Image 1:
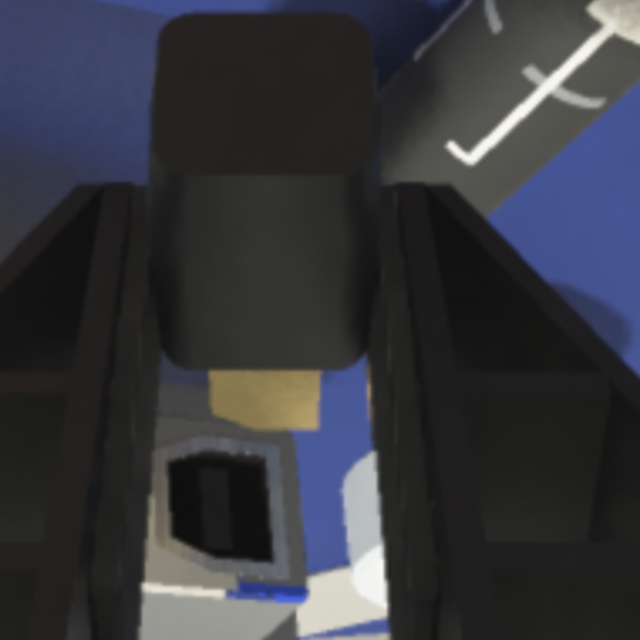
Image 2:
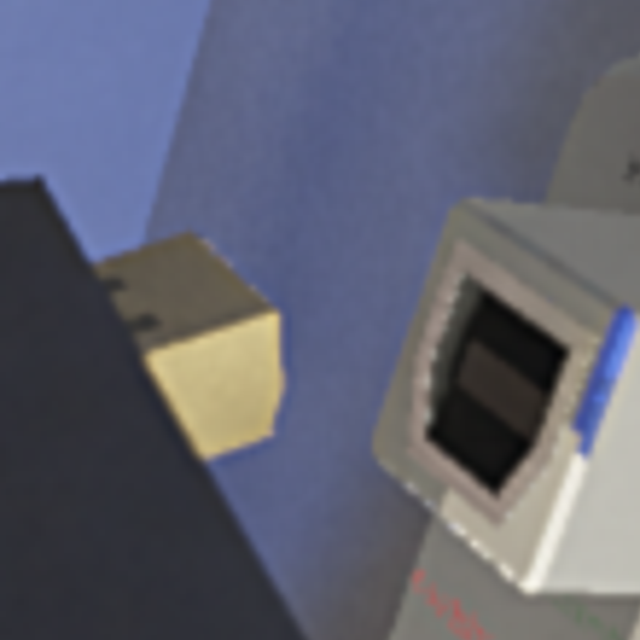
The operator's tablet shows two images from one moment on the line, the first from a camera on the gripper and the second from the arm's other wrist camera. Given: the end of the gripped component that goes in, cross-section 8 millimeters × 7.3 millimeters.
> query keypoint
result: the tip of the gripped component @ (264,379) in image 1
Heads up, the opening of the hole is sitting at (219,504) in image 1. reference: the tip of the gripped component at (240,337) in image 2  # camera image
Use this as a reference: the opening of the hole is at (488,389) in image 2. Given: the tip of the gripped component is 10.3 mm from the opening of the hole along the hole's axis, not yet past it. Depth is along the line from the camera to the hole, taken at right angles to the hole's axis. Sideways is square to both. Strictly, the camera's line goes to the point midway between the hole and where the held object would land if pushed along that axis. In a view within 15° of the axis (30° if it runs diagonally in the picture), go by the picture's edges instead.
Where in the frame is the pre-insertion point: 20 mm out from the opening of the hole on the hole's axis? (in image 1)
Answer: (332,378)

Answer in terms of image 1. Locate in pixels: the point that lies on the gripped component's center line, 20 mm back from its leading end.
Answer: (264,223)

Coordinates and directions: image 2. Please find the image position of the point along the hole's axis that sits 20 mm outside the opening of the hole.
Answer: (101,365)

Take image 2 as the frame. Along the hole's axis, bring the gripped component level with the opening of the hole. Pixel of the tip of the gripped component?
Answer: (427,350)

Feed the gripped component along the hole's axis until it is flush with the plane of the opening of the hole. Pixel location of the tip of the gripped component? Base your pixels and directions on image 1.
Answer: (211,443)

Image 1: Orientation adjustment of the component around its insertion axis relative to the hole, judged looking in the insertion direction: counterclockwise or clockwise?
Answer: counterclockwise

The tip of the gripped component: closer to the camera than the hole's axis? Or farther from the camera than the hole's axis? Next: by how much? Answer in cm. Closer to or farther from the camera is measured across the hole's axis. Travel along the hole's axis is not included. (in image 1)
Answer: 0.36 cm farther

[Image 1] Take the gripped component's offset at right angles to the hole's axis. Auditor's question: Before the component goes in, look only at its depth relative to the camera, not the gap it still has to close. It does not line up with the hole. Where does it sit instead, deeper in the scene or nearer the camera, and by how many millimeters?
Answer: Deeper in the scene, 3.6 mm

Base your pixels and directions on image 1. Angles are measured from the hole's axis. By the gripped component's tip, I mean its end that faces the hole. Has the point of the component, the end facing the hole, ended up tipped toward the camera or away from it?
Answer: Away from it

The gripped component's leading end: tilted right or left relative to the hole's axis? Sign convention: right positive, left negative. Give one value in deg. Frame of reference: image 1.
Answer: +17.1

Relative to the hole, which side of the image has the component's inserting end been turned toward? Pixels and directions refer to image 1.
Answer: Right
